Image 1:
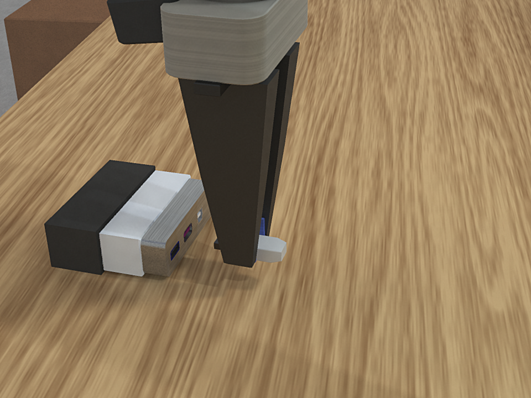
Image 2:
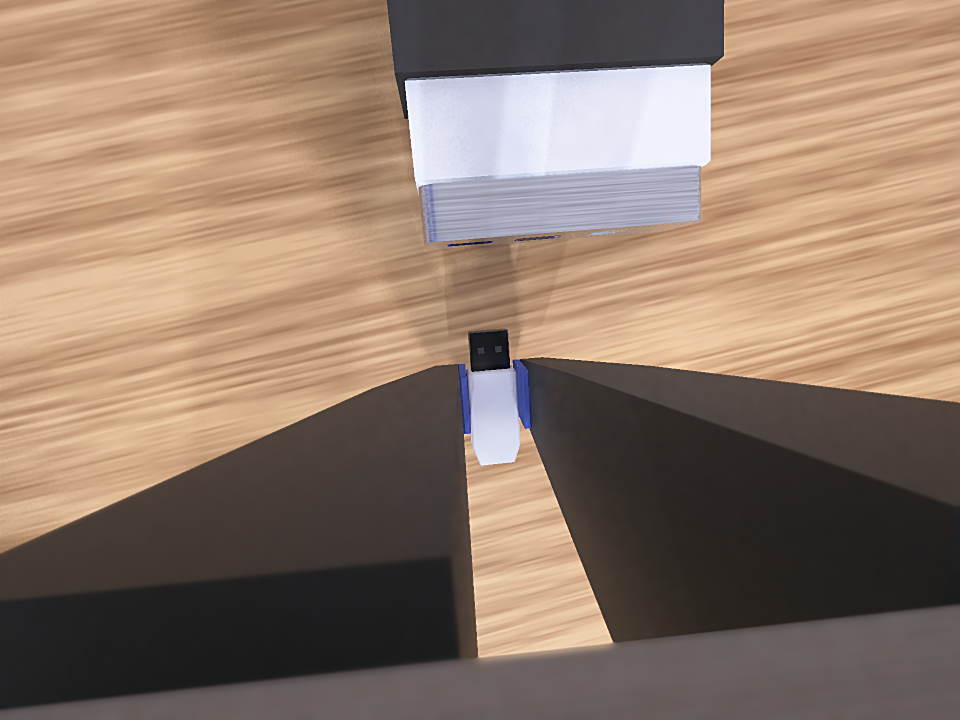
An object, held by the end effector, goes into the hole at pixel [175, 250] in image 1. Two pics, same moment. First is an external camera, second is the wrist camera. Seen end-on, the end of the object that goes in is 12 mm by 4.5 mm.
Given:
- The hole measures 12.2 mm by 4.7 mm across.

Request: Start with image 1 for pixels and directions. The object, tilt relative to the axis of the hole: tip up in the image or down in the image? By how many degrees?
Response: Up, 1°
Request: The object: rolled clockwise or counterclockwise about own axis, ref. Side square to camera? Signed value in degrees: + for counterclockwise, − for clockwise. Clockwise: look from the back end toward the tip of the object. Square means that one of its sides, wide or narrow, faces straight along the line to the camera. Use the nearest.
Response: 34
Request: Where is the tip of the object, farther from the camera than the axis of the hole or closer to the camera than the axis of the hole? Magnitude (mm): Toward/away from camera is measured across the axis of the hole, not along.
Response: Closer, 4.0 mm
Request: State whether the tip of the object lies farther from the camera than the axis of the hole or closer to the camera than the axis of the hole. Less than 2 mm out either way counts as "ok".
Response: Closer
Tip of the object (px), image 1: (217, 240)
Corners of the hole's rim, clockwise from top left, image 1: (178, 242), (179, 248), (171, 259), (170, 252)
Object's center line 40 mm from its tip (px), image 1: (281, 251)
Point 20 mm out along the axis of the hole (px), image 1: (205, 255)
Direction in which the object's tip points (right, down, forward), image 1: [-0.96, -0.14, 0.26]
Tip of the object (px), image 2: (487, 330)
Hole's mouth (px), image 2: (469, 243)
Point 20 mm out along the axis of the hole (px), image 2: (475, 306)
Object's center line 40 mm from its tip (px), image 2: (496, 454)
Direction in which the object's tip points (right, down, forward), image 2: [-0.07, -0.98, -0.17]
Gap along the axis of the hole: 26.9 mm
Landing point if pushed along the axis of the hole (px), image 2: (480, 239)
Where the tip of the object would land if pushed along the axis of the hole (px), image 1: (175, 234)
